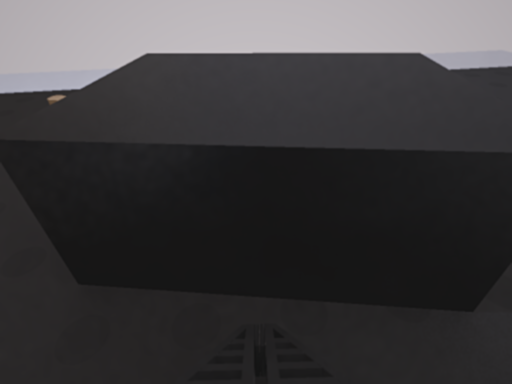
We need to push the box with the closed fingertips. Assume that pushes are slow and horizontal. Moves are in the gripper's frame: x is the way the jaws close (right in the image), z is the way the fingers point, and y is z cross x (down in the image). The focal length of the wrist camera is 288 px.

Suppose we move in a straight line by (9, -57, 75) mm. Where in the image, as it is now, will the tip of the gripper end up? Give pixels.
(269, 200)

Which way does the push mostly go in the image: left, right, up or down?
up

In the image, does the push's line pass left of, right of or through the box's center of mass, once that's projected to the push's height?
Through it

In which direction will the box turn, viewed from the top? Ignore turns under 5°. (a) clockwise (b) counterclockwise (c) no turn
c
